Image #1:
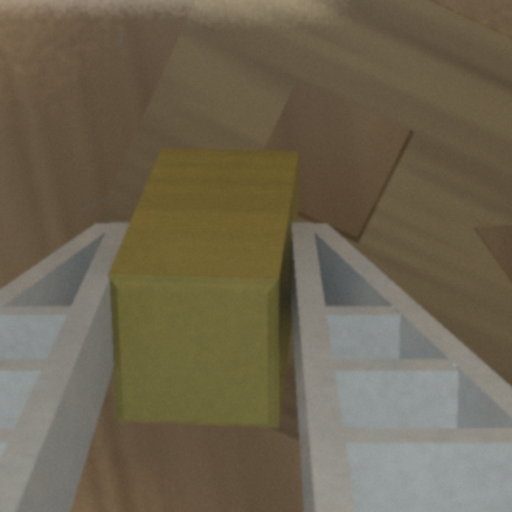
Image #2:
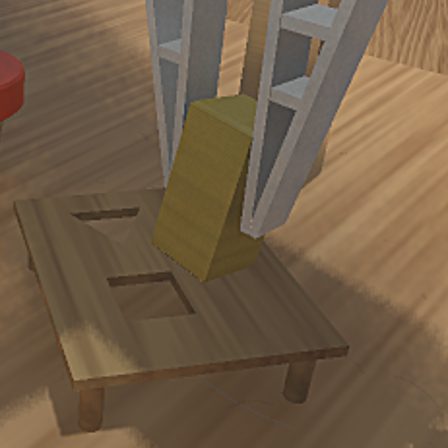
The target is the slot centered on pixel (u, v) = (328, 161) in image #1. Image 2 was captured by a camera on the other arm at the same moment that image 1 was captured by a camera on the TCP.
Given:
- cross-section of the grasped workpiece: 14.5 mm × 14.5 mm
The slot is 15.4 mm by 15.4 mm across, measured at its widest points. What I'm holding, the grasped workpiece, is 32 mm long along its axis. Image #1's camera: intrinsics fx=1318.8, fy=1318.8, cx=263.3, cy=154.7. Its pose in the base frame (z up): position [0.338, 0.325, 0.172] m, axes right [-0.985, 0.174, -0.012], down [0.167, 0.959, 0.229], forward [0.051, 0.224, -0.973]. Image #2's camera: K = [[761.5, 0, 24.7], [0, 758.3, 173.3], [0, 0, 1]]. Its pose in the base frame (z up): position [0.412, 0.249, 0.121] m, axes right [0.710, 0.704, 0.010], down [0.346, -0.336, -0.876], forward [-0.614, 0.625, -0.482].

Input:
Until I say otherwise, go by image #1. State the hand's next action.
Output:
Swing the grasped workpiece's tail end 3.9 deg right and 7.8 deg up in the image, pivoting on its leading end. Roll it 24.8 deg clockwise, as seen from its tail end. Move the grasped workpiece 0.011 m right and 0.001 m up in the image. Then guide it straight in.
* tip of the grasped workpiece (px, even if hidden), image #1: [231, 209]
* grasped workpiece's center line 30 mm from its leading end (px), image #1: [196, 346]
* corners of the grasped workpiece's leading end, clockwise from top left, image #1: [171, 153], [290, 155], [290, 264], [175, 260]
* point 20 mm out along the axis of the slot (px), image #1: [335, 206]
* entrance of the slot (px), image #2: [149, 295]
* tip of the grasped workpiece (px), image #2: [200, 257]
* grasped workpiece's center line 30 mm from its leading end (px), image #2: [245, 120]
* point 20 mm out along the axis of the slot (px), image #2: [158, 217]
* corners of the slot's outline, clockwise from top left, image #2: [106, 277], [171, 271], [196, 313], [126, 321]
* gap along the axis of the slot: 0.016 m
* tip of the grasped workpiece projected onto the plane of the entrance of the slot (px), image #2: [191, 319]
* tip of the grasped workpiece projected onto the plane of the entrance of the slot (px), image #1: [236, 173]
